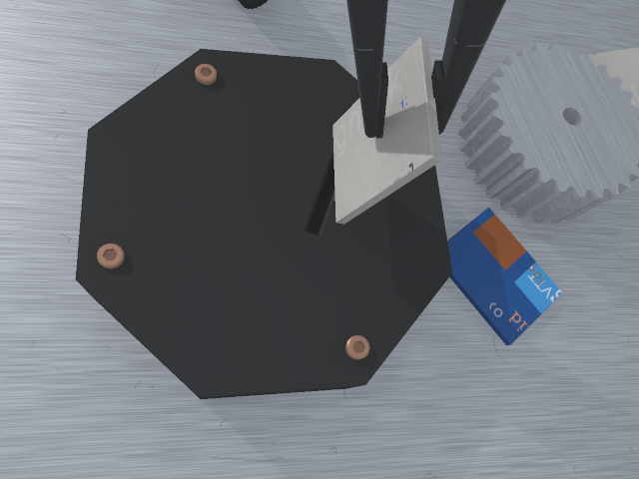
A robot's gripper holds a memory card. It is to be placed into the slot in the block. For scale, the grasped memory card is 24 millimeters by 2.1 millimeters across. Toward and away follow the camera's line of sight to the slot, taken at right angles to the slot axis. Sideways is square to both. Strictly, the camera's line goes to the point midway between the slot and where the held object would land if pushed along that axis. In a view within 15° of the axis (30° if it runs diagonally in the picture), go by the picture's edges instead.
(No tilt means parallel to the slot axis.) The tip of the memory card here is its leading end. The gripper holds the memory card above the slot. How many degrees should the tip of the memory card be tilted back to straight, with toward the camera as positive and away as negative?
-8°

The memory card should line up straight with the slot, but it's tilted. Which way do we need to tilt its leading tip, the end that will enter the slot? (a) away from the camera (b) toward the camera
a

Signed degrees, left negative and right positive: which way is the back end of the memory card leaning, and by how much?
+14°

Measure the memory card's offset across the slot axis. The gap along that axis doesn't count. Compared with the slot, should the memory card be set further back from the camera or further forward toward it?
Further back

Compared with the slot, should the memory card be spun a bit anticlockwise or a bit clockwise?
clockwise

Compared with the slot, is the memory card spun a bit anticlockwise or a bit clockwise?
anticlockwise

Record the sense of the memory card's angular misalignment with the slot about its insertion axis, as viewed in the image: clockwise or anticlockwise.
anticlockwise
